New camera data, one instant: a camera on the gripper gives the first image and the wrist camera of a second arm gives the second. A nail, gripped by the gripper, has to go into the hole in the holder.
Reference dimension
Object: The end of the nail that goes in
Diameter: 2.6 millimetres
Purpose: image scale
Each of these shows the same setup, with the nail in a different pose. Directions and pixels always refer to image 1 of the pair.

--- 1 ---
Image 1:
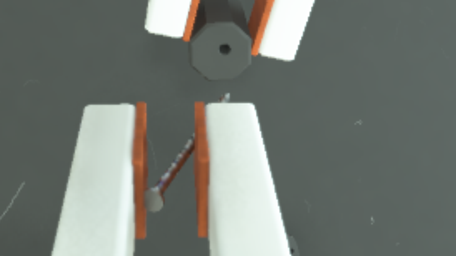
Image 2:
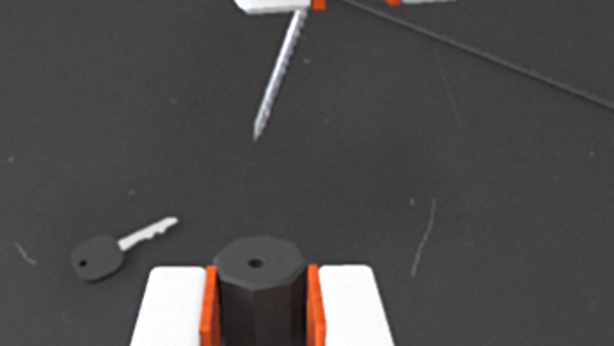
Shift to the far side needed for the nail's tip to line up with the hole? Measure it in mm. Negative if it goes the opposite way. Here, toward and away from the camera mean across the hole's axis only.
-1.3
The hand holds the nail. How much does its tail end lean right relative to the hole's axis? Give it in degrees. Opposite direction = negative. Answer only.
-21
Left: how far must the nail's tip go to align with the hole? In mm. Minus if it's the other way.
-1.2
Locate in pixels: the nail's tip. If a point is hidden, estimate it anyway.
[228, 93]
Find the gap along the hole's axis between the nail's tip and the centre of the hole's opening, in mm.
29.8 mm

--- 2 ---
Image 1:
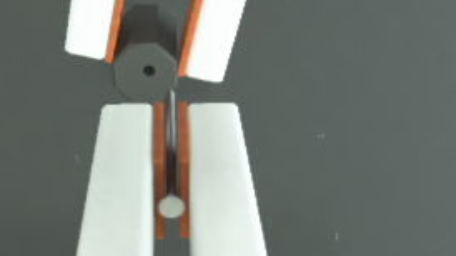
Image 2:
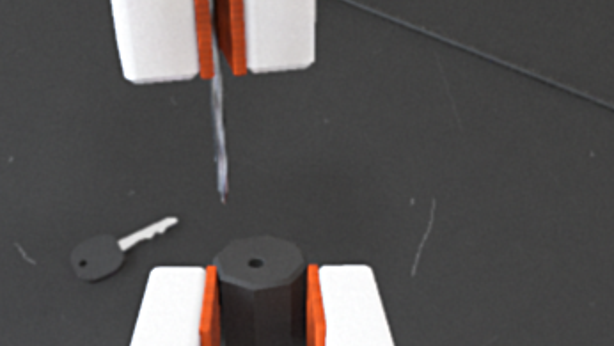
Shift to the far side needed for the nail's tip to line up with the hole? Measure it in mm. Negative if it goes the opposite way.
2.9
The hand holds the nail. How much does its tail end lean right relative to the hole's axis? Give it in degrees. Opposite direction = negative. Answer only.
0
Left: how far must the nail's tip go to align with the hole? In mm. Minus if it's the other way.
6.7
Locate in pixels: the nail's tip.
[170, 88]
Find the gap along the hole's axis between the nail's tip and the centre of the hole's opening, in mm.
18.3 mm

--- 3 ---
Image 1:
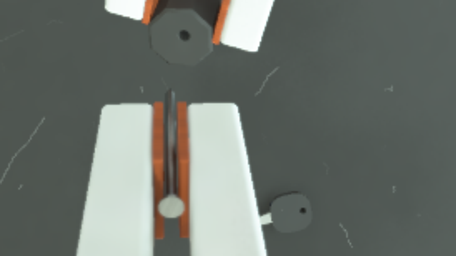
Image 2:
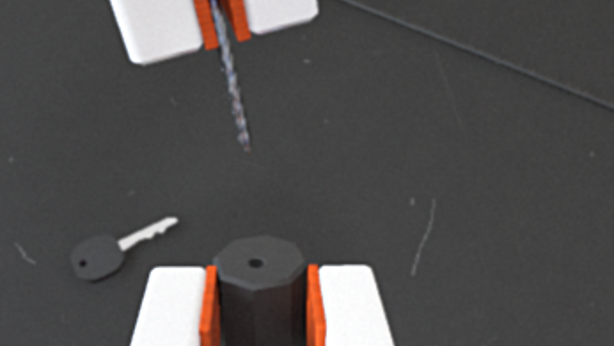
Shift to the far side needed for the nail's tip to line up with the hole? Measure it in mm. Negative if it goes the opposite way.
-3.0
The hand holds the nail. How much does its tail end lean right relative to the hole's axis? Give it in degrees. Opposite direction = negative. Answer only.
8
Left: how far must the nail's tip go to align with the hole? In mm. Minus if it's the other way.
1.0
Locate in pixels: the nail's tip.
[170, 88]
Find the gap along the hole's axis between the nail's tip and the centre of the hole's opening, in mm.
26.0 mm
